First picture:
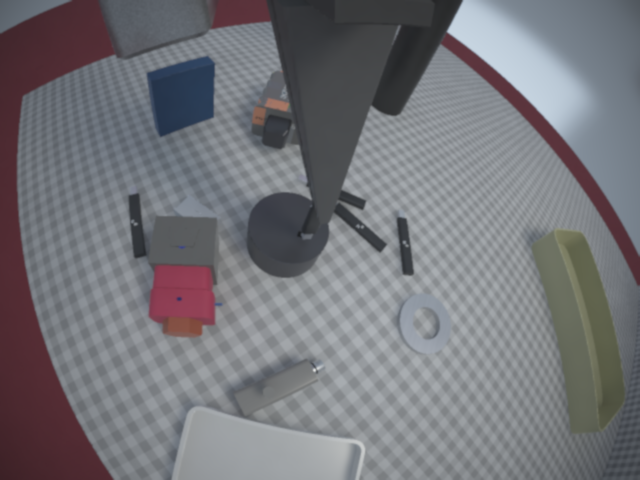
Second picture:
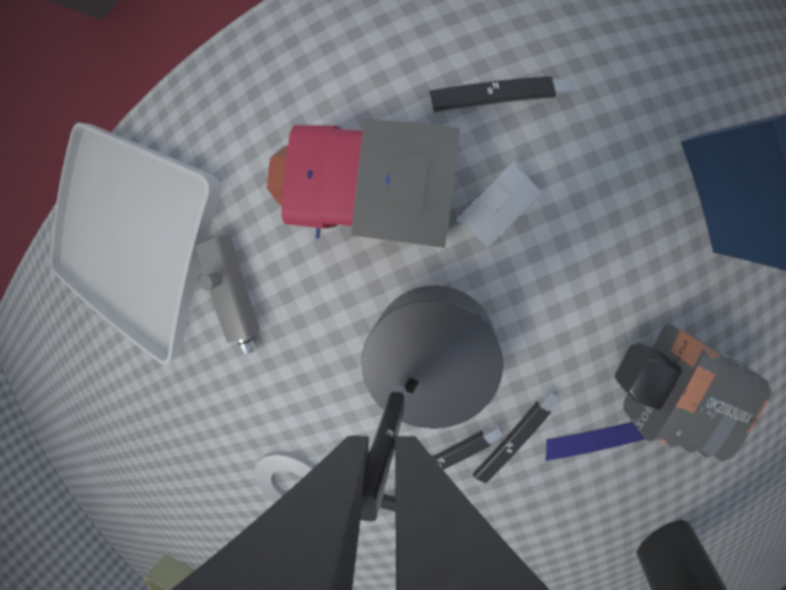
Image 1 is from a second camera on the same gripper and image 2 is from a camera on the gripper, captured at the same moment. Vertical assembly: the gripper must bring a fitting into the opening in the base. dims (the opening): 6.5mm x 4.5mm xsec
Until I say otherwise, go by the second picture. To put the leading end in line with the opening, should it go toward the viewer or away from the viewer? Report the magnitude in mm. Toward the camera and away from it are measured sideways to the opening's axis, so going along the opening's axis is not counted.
2 mm toward
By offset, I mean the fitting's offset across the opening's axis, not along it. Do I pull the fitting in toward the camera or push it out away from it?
Pull it in toward the camera, 2 mm.
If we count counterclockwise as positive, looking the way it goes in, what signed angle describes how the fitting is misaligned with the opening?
24°
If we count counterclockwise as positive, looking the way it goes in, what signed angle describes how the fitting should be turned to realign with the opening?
-24°
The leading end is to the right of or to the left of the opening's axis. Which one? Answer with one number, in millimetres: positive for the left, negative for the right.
4
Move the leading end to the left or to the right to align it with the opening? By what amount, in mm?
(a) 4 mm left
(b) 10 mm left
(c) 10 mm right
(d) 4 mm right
d
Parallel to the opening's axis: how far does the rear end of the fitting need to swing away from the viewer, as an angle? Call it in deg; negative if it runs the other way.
0
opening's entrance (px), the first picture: (302, 234)
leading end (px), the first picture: (306, 236)
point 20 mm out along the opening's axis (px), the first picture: (309, 219)
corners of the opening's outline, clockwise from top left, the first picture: (298, 230), (307, 233), (306, 239), (297, 236)
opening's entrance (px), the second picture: (411, 385)
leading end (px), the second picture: (399, 392)
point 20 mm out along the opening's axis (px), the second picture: (404, 411)
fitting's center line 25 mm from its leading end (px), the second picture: (389, 427)
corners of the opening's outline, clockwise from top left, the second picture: (409, 376), (419, 381), (412, 394), (402, 389)
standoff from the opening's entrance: 5 mm
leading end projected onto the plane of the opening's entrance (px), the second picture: (401, 386)
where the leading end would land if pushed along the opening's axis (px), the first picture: (304, 239)
